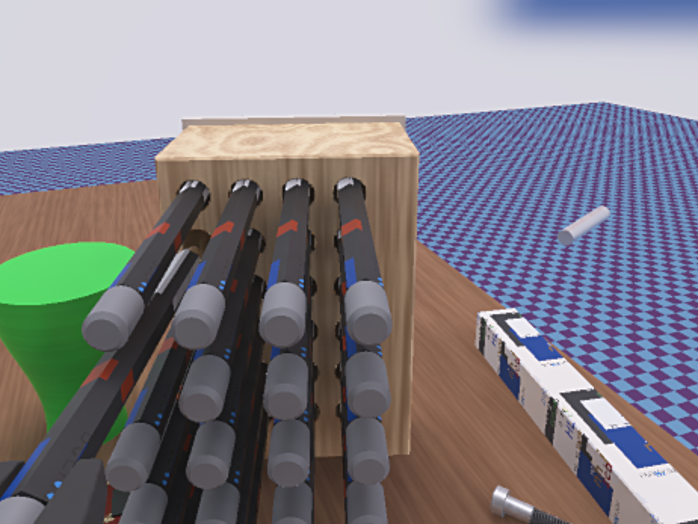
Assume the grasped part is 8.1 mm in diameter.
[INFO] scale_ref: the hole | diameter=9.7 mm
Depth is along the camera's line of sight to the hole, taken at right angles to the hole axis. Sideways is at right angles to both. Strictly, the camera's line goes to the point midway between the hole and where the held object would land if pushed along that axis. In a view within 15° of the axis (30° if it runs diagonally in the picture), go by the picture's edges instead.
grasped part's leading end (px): (197, 246)

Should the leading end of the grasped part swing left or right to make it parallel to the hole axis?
left
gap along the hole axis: 2 mm

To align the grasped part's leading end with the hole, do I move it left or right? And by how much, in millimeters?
0 mm
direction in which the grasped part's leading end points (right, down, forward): [-0.01, -0.24, 0.97]
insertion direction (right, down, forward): [-0.02, -0.30, 0.95]
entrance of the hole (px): (197, 244)

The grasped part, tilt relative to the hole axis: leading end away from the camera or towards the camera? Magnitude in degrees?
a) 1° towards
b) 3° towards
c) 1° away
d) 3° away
d

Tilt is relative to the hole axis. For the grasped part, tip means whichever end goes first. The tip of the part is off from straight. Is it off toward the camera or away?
away
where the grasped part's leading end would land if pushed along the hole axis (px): (198, 244)

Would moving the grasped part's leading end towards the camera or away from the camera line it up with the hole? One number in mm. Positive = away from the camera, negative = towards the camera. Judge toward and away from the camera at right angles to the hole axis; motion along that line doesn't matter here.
0

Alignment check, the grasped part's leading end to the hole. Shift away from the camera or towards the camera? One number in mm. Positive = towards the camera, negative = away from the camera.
0
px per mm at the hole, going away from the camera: 3.0
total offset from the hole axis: 0 mm
